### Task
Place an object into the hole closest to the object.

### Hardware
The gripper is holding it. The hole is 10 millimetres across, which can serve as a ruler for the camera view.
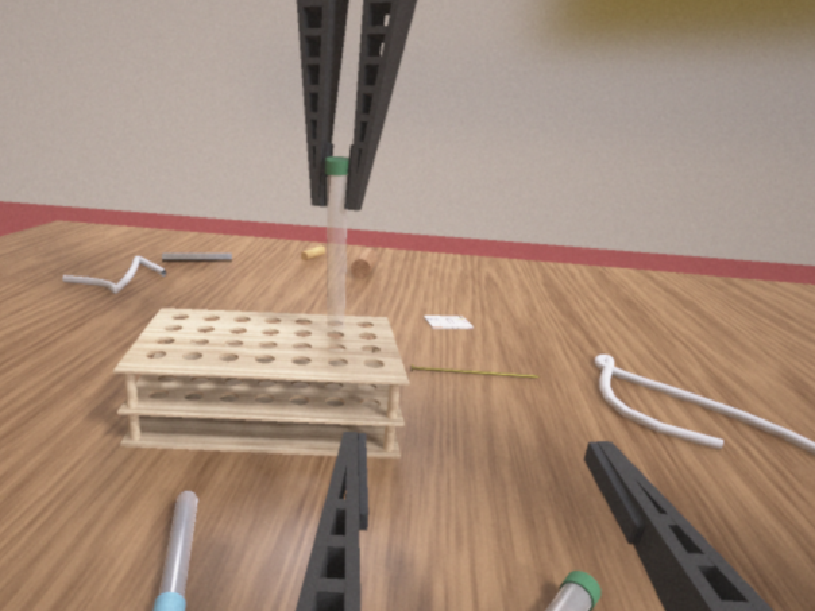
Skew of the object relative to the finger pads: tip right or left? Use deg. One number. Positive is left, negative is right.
1
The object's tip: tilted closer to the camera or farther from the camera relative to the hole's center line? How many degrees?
Farther, 7 degrees
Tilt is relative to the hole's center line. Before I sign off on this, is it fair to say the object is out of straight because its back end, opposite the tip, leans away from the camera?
No
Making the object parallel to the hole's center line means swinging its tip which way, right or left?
Left
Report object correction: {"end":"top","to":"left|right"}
{"end":"top","to":"right"}
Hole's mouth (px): [335, 334]
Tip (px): [335, 327]
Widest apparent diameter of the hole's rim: 18 px
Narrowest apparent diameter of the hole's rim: 7 px
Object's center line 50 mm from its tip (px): [336, 238]
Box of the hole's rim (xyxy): [326, 331, 344, 338]
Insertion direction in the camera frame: [-0.04, 0.93, 0.37]
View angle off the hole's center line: 68 degrees
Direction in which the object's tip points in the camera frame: [0.02, 0.88, 0.47]
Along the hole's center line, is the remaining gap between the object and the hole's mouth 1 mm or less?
No
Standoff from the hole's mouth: 4 mm
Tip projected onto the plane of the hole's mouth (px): [335, 334]
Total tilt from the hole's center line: 7 degrees
